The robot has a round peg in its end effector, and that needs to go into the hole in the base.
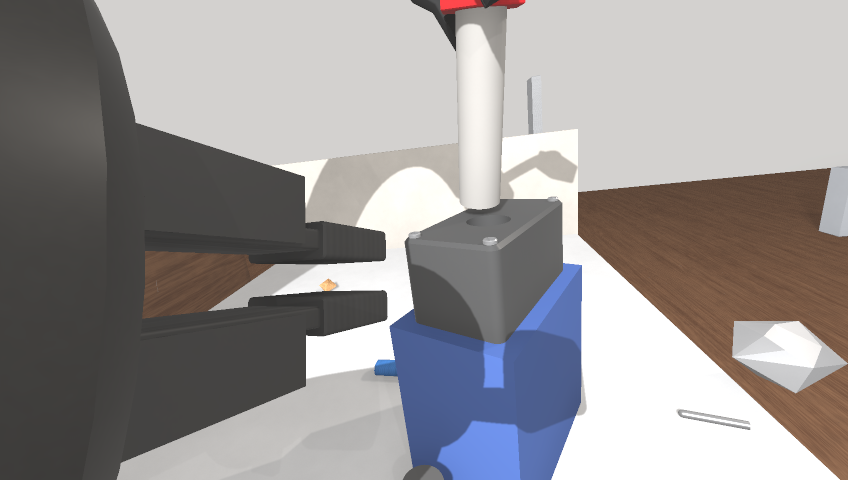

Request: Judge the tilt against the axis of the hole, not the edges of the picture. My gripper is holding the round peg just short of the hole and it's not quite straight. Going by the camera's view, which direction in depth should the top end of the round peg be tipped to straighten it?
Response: Away from the camera
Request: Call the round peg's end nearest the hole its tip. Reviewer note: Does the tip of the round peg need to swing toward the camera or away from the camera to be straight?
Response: The tip needs to swing 12° toward the camera.
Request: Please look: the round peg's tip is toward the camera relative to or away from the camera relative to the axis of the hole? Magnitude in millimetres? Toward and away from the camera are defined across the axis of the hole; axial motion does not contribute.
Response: Hard to tell from this view: probably between 14.0 mm away and 24.0 mm away. A closer look or another angle would help.
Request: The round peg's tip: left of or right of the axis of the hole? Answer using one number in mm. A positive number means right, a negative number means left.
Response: -4.1
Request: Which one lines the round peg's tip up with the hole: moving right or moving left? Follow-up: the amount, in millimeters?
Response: right, 4.1 mm
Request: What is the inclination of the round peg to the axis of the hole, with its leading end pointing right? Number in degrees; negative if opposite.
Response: -4
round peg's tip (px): [479, 201]
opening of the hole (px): [488, 220]
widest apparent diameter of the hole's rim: 45 px
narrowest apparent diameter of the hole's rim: 11 px
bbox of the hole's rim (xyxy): [466, 215, 511, 226]
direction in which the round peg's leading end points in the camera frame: [0.07, 0.87, 0.48]
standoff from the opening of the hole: 7.1 mm
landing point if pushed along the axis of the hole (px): [480, 212]
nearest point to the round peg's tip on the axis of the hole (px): [487, 207]
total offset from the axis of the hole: 21.4 mm
